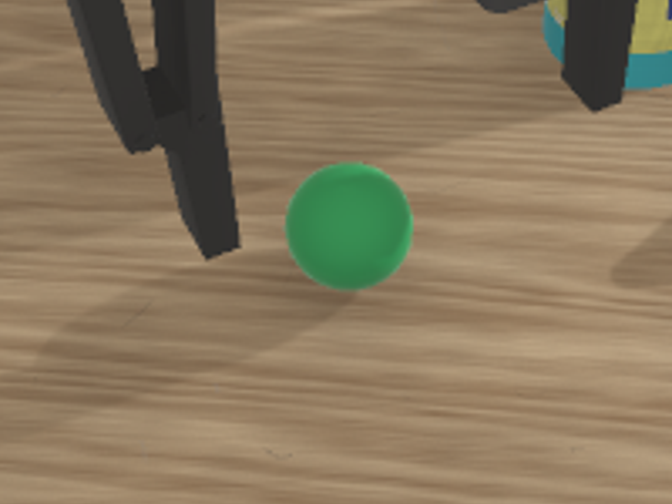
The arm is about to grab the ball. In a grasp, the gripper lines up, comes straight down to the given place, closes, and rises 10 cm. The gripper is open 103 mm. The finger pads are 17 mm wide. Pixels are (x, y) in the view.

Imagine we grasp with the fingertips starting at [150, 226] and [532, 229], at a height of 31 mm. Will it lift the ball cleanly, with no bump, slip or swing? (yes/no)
no
